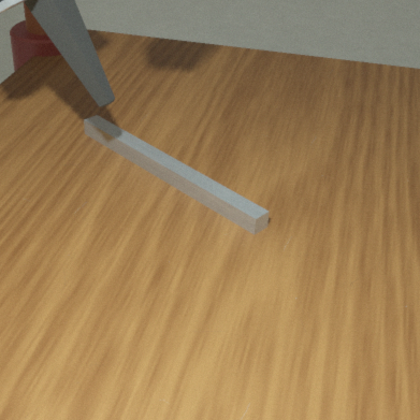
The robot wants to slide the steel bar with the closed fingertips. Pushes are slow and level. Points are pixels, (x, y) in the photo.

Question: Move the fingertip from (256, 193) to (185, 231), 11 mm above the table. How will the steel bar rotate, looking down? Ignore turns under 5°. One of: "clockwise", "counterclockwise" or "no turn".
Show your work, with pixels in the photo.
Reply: In the photo, it goes mostly left.
The center of mass is at (167, 168).
The push's line passes below the center of mass.
Pushing left, below the center of mass, turns it clockwise.
Answer: clockwise
